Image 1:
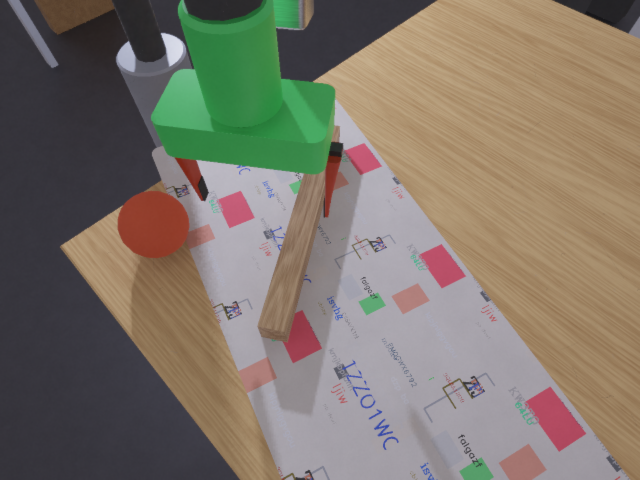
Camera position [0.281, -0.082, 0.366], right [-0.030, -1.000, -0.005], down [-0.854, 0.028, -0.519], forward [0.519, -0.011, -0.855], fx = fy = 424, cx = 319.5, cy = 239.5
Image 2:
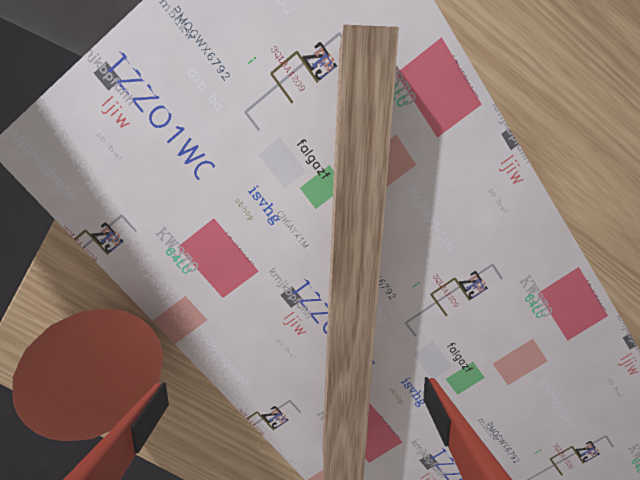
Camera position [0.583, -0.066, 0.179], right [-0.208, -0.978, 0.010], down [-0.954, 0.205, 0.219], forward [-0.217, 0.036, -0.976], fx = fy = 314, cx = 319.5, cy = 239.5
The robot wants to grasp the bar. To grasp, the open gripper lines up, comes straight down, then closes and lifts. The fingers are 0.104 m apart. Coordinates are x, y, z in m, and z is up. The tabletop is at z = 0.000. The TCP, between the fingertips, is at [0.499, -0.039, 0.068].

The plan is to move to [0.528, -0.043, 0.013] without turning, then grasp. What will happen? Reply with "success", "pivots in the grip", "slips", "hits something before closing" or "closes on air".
success

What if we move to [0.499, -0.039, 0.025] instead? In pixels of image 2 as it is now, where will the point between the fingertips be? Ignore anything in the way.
[301, 335]

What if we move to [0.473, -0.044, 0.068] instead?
[320, 439]

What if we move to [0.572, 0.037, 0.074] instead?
[31, 262]

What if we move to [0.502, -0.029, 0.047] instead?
[274, 359]

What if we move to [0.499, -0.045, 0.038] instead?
[310, 347]
